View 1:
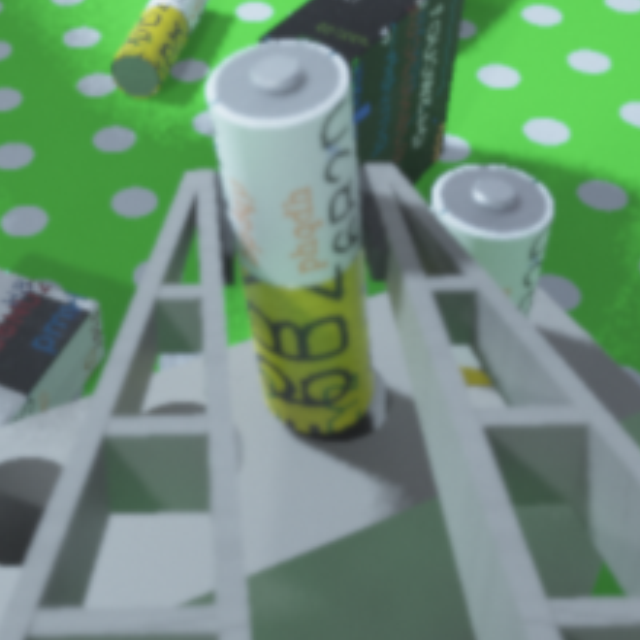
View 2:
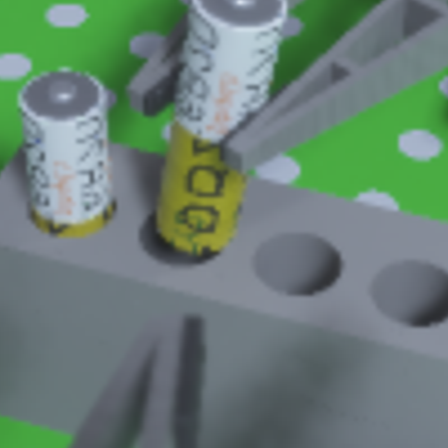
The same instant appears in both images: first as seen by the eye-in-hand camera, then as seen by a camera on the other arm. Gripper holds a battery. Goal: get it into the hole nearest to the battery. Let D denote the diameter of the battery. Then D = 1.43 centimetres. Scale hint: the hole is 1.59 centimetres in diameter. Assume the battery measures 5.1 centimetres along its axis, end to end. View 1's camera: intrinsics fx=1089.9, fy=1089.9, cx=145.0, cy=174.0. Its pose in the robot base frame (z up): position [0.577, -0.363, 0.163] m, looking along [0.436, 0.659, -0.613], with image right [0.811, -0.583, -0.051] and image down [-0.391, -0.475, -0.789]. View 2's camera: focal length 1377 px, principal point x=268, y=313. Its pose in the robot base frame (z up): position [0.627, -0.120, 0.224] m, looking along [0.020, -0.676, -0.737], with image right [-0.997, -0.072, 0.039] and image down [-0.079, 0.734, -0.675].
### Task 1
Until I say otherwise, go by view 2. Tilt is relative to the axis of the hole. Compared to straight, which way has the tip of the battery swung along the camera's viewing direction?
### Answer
Away from the camera
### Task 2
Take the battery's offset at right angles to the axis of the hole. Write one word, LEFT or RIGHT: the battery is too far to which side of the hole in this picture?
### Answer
RIGHT
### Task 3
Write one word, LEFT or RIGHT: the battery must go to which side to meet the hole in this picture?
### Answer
LEFT
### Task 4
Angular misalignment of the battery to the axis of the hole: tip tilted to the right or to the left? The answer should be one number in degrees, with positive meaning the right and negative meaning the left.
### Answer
-7
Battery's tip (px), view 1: x=318, y=388
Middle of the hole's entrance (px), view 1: x=329, y=394
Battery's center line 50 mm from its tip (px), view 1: x=276, y=79
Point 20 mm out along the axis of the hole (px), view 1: x=338, y=284
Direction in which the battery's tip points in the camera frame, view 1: [0.18, 0.75, 0.64]
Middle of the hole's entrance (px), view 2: x=183, y=235
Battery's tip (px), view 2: x=196, y=224
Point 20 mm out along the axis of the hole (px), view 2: x=182, y=149
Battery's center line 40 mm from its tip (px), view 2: x=229, y=50
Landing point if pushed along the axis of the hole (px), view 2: x=196, y=235
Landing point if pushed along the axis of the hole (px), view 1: x=317, y=403
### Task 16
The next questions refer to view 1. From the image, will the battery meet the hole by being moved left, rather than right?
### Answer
No
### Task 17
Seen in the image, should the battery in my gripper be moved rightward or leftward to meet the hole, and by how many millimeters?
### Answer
Rightward, 1.6 mm
